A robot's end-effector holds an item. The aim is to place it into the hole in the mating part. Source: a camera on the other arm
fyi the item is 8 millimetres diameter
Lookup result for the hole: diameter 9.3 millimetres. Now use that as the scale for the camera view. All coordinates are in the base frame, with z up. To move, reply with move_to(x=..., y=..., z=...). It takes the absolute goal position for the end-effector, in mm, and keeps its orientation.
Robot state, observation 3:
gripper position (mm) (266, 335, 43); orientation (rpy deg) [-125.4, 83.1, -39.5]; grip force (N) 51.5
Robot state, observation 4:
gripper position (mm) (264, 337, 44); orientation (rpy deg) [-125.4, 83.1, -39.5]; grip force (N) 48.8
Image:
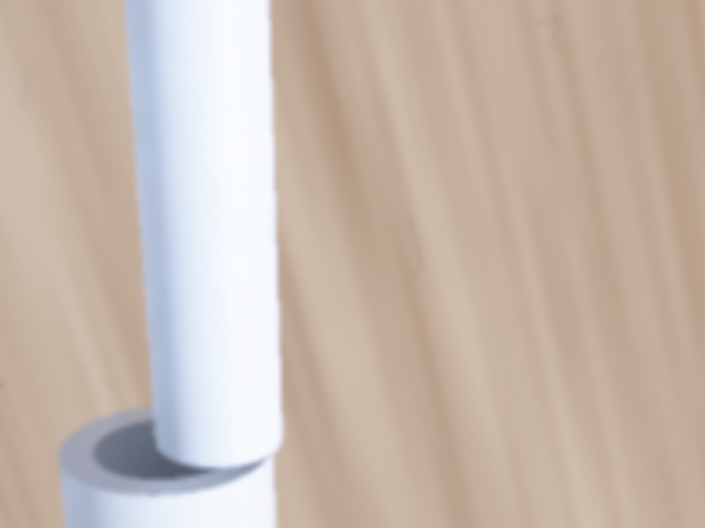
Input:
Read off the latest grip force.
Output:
48.8 N

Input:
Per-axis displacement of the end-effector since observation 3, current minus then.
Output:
(-2, 2, 1)
